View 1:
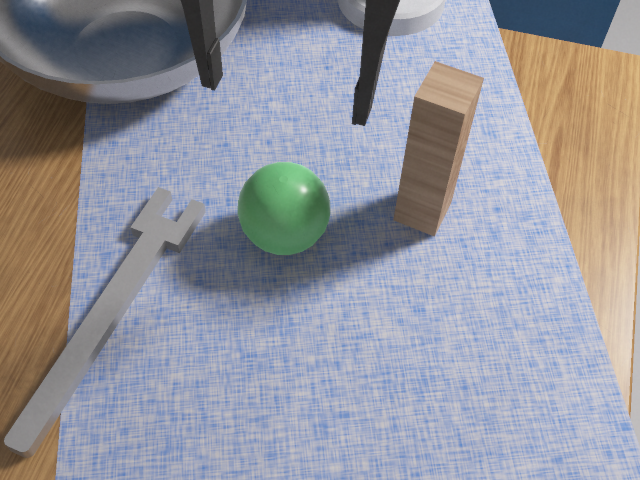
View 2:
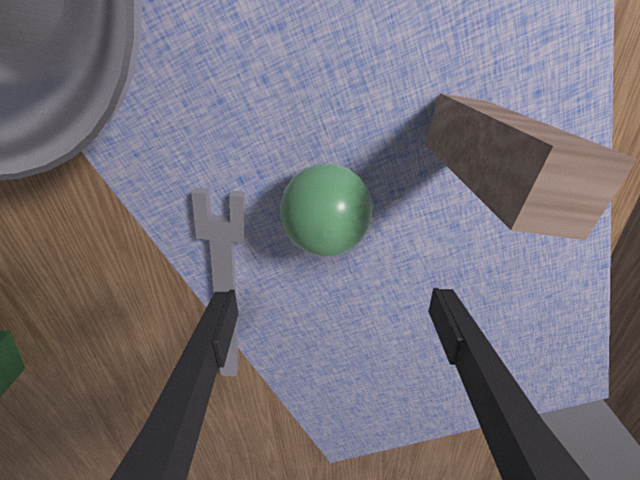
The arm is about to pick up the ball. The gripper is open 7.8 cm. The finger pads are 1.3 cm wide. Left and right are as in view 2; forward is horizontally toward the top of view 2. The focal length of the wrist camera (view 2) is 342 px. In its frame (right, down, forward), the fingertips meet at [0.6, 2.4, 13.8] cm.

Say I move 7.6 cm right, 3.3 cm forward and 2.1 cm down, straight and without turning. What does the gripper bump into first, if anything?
The tall wooden block
